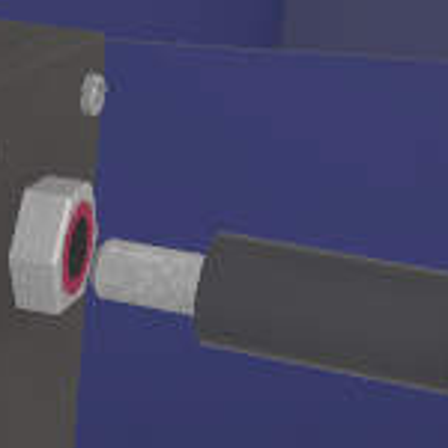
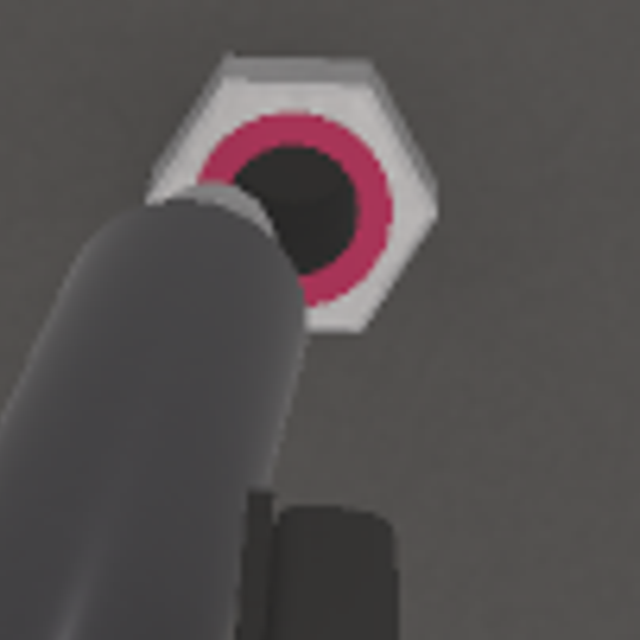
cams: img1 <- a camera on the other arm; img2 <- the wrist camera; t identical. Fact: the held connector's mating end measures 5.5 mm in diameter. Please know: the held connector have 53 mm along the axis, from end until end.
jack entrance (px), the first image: [77, 248]
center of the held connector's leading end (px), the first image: [98, 266]
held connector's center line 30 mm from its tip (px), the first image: [426, 328]
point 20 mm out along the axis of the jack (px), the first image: [289, 282]
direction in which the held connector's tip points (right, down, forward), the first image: [-0.92, -0.15, 0.37]
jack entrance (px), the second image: [292, 210]
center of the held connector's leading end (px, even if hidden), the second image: [214, 237]
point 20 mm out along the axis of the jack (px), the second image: [281, 363]
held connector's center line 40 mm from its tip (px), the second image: [81, 600]
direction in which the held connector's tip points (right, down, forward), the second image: [0.07, -0.13, 0.99]
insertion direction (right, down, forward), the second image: [0.00, -0.13, 0.99]
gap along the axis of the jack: 3.0 mm
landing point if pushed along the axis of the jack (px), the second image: [217, 216]
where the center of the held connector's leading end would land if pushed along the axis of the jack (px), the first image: [66, 261]
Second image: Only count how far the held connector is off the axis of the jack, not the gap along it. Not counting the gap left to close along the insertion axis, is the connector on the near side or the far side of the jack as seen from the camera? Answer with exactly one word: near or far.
far
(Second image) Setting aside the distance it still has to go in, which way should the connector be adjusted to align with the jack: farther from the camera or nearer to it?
Nearer
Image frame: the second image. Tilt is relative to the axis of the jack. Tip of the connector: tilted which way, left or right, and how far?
4° to the right
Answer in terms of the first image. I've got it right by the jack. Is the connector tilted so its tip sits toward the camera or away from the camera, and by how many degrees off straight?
Tip away from the camera, 4°
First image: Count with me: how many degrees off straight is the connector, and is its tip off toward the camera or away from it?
4 degrees, away from the camera.
